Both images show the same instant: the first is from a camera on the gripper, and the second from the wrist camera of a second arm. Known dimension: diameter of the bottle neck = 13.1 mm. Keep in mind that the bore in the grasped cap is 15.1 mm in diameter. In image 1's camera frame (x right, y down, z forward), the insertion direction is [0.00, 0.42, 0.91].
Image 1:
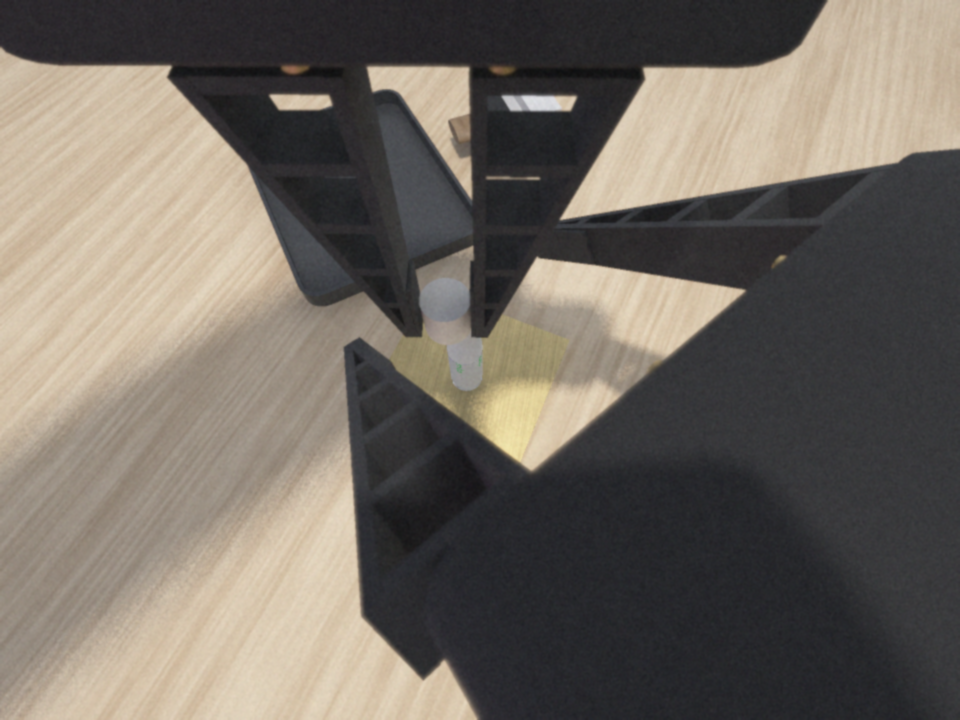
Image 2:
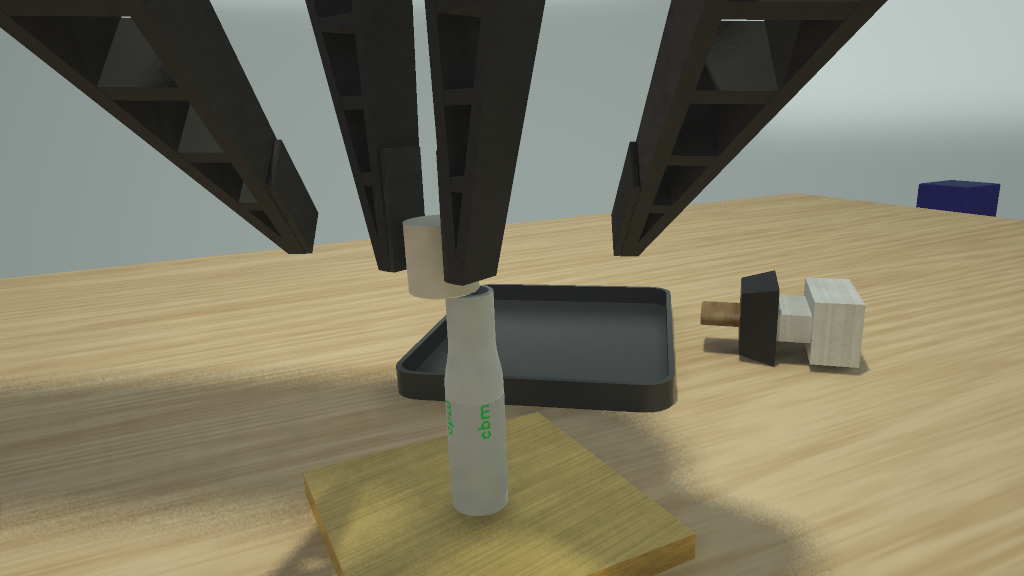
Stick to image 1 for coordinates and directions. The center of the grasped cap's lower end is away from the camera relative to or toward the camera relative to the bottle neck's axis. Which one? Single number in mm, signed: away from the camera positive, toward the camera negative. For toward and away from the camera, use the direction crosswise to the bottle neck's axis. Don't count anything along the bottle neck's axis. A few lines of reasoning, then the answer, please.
Image 1: leading end at (448, 324), bottle neck at (462, 316)
Image 2: leading end at (444, 289), bottle neck at (469, 290)
Let g be the gap along the axis, d the offset away from image 1's camera, and s the offset to the right in image 1
s ≈ -5.9 mm
In image 1 it looks -2.8 mm out along the axis: 0.51 g + 0.86 d + 0.03 s = -2.8
In image 2 it looks 0.5 mm out along the axis: 0.97 g + 0.2 d - 0.16 s = 0.5
Solving: g = 0.2 mm, d = -3.2 mm
Answer: -3.2
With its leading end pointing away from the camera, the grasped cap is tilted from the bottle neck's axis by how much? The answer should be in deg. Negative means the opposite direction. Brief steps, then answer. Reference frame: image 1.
If it were straight, the grasped cap would be seen about 30° from end-on
It's seen about 29° from end-on
Its back end leans 30 - 29 = 1° toward the camera, so its leading end points away from the camera
Answer: 1
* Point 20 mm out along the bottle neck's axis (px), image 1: (460, 289)
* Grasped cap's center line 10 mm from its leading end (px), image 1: (446, 312)
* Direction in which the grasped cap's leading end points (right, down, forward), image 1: [0.01, 0.41, 0.91]
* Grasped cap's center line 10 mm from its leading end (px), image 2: (441, 253)
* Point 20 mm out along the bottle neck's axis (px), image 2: (465, 217)
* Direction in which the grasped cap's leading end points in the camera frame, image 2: [0.05, 0.97, 0.26]
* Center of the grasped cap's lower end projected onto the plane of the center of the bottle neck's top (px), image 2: (444, 290)
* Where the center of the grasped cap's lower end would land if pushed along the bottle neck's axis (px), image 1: (448, 324)
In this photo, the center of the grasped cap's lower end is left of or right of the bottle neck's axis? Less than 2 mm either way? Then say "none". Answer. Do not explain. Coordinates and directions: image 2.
Left
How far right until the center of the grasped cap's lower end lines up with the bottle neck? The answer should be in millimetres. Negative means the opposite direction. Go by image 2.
6.7
